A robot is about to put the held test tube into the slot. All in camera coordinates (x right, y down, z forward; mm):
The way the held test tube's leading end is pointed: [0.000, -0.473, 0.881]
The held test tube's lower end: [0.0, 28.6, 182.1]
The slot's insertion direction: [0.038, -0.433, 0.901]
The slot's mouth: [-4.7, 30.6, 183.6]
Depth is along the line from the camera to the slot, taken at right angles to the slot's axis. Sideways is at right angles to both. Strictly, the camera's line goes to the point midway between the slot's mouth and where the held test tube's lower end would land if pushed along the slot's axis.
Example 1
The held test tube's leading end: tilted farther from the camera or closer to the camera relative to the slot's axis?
closer
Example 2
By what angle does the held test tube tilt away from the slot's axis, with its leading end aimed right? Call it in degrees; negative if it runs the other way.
-2
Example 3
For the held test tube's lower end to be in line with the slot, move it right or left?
left
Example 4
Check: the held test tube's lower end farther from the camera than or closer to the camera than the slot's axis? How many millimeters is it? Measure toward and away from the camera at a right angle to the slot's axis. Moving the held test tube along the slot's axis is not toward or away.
closer, 3 mm
